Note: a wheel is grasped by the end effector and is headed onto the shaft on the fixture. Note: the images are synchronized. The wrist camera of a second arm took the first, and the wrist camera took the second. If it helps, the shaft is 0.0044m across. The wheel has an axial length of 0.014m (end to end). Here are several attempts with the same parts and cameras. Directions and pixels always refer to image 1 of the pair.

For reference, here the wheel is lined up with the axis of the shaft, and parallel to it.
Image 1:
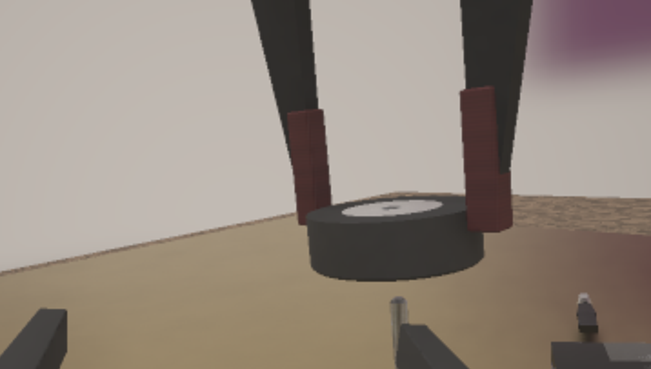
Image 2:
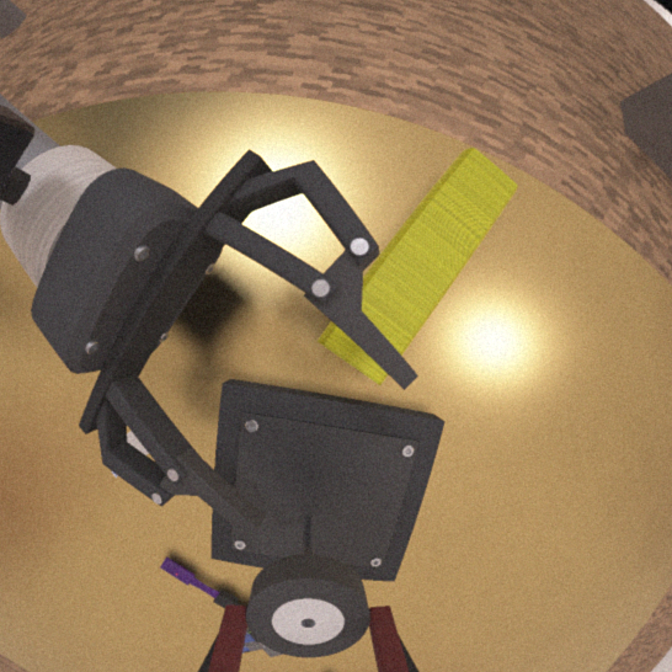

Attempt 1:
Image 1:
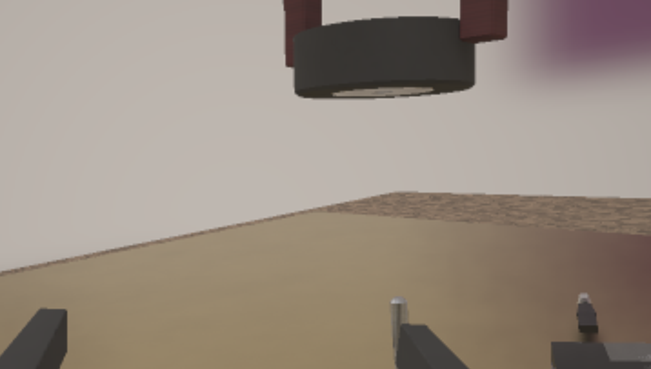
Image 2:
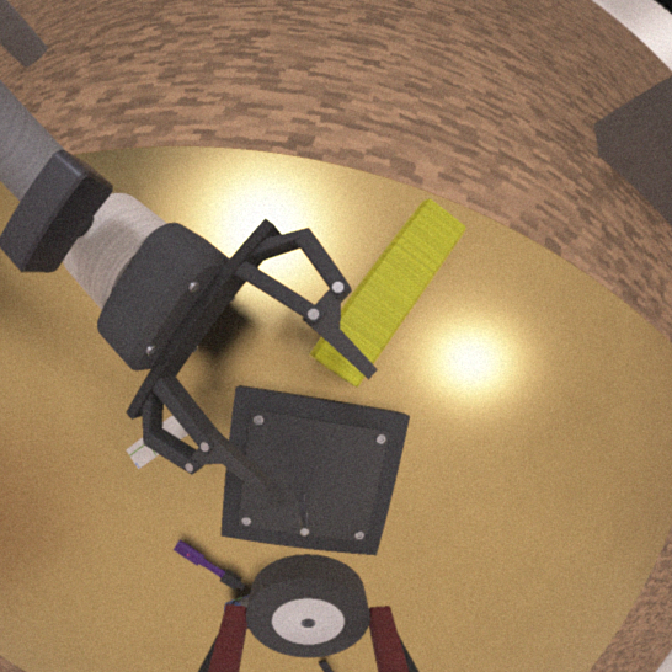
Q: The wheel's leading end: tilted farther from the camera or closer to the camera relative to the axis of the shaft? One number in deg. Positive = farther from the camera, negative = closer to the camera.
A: -3
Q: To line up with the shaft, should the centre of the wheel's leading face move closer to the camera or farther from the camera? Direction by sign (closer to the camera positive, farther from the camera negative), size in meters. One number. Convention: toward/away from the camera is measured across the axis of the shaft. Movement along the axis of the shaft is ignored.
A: 0.0000
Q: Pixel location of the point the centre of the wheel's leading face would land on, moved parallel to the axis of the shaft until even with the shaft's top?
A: [398, 297]
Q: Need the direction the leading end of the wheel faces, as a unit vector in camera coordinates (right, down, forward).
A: [0.03, 0.99, 0.13]

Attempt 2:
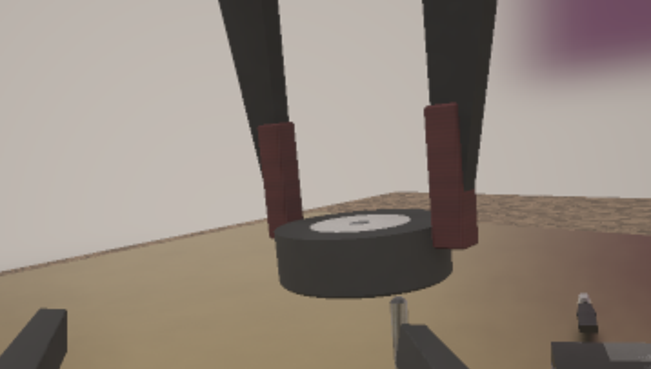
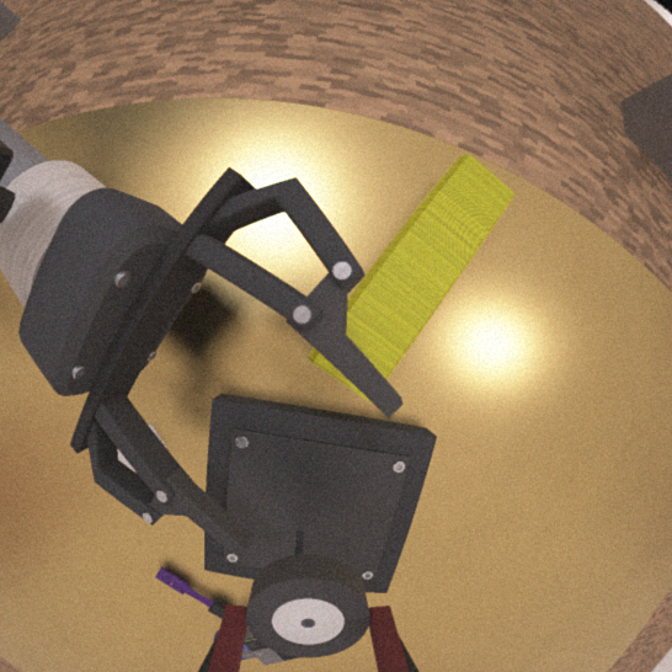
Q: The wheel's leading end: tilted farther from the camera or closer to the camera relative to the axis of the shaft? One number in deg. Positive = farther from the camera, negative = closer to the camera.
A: 0
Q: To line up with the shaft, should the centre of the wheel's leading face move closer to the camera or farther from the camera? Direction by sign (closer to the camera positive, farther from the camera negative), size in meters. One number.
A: -0.0034
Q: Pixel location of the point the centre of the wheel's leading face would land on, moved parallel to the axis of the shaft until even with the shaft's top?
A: [366, 303]
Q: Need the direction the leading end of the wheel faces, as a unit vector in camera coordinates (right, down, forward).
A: [0.11, 0.98, 0.16]
